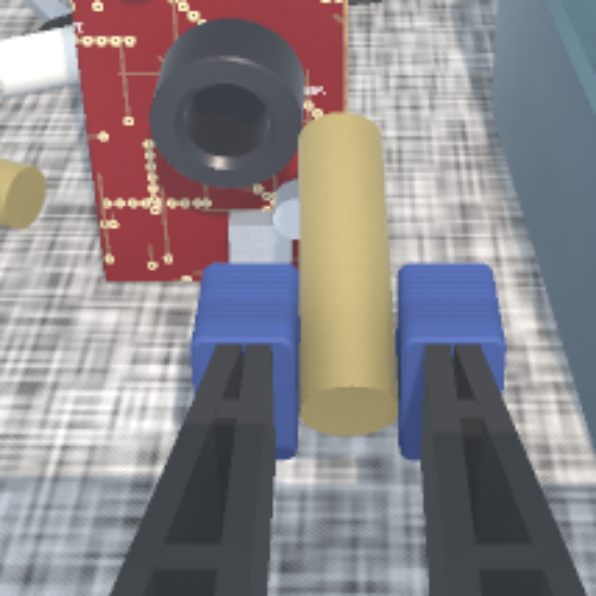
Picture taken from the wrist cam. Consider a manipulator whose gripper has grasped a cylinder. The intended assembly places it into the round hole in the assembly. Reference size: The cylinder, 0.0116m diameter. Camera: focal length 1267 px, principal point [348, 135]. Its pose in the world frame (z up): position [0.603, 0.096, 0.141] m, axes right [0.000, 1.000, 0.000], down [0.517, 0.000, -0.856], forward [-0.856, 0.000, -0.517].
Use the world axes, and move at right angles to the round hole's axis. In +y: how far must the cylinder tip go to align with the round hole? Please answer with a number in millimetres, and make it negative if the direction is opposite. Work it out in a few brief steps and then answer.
Move right ≈ -16.2 mm, along [0.00, 0.99, -0.10]
Move away from the camera ≈ 2.8 mm, along [0.00, -0.10, -0.99]
y: -16.2 × 0.99 + 2.8 × -0.1 = -16.3 mm
Final answer: -16.3

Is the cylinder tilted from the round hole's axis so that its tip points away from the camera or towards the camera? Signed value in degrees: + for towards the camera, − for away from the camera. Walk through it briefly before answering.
If it were straight, the cylinder would be seen about 31° from end-on
It's seen about 49° from end-on
Its tail end leans 49 - 31 = 18° away from the camera, so its tip points towards the camera
Final answer: +18

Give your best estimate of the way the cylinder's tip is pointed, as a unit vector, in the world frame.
[-0.95, -0.03, 0.30]

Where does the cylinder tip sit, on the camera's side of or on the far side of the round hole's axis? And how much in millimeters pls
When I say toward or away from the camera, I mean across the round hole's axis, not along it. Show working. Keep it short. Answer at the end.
Tip at [340, 140], round hole at [225, 125]
Gap along the axis ≈ 6.0 mm
Pushed straight in, it lands at [340, 118]
Its miss has a component of 16.7 px towards the camera
Scale that way ≈ 6.04 px/mm
Offset = 16.7 / 6.04 = 2.8 mm
Final answer: 2.8 mm to the camera's side

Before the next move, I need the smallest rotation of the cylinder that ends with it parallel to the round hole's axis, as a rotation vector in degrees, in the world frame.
[0, -17, -2]

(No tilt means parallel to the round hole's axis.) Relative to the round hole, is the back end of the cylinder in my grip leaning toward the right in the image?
Yes

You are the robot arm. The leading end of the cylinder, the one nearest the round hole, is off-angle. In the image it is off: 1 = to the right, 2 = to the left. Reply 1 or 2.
2

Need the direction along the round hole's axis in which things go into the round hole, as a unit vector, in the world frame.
[-1.00, 0.00, 0.00]

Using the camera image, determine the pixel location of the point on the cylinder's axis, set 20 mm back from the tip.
[344, 258]

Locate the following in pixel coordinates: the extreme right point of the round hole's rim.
[269, 129]

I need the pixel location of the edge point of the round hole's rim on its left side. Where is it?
[182, 122]

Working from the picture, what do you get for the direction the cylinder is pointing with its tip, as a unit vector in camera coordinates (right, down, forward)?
[-0.03, -0.75, 0.66]

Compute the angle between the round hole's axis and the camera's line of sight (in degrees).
31

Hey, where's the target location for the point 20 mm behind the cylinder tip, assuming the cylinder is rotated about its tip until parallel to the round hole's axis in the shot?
[339, 224]
